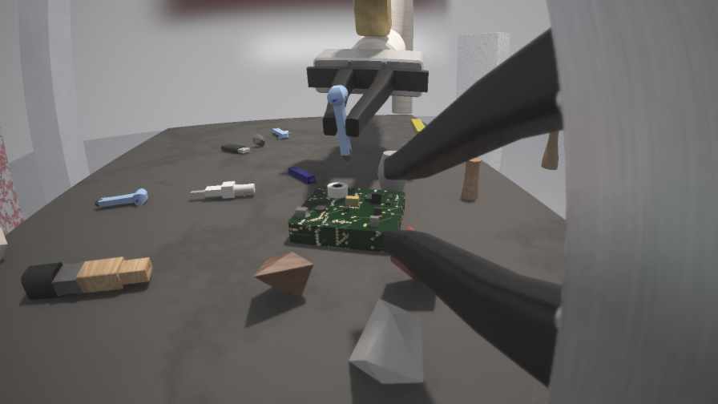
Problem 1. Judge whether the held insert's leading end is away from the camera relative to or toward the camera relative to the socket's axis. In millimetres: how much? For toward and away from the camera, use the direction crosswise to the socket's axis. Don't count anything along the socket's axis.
Can't tell exactly from this view: somewhere between 3.0 mm toward and 6.0 mm away. I'd look again from closer, or from another side.
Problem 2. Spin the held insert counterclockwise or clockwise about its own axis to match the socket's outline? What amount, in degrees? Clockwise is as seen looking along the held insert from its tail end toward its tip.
Can't tell exactly from this view: probably between 6° clockwise and 42° counterclockwise. I'd look again from closer, or from another side.
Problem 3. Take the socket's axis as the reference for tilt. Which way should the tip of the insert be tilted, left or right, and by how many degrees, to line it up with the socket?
Left, 7 degrees
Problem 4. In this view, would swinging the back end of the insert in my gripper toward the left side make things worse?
Yes
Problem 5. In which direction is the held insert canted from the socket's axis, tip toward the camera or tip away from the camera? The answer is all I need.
Away
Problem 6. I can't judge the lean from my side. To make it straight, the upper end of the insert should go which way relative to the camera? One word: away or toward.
away
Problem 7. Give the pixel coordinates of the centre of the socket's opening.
x=337, y=185
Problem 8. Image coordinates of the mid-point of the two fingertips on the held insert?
x=340, y=127
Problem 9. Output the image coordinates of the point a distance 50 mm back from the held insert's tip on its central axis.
x=337, y=97
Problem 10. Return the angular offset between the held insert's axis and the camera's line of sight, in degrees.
68°
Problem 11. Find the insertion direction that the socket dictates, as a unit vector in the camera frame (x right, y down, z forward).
[0.01, 0.92, 0.38]
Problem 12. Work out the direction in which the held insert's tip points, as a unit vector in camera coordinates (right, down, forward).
[0.13, 0.87, 0.47]
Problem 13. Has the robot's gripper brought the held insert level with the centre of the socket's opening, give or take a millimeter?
No
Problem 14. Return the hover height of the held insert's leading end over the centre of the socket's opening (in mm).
18.4 mm
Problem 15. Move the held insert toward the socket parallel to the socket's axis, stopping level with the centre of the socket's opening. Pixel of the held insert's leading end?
x=348, y=183
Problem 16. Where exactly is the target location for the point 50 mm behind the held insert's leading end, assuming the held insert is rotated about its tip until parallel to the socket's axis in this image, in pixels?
x=346, y=95
